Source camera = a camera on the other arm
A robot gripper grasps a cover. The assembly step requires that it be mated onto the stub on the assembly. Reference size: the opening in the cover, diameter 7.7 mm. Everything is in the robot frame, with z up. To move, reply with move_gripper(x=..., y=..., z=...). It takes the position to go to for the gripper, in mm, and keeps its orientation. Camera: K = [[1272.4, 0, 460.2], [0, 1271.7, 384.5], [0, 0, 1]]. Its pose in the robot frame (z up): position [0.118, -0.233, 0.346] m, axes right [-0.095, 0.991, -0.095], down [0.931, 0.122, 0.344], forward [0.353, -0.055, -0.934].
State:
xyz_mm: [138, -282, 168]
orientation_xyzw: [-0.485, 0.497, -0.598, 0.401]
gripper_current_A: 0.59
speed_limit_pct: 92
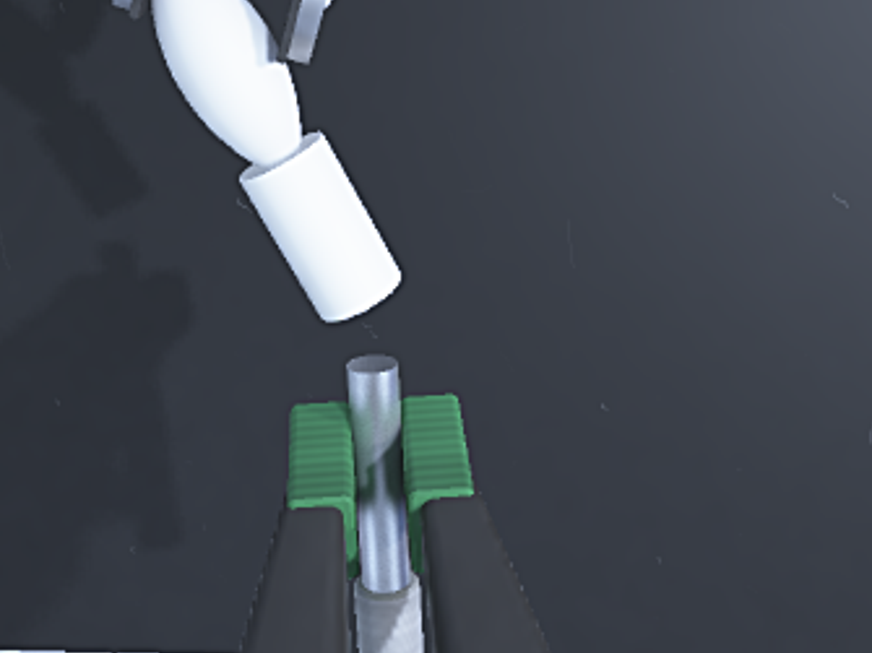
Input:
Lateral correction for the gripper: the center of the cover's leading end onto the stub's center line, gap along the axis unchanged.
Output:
move_gripper(x=138, y=-279, z=178)
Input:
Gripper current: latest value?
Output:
0.59 A
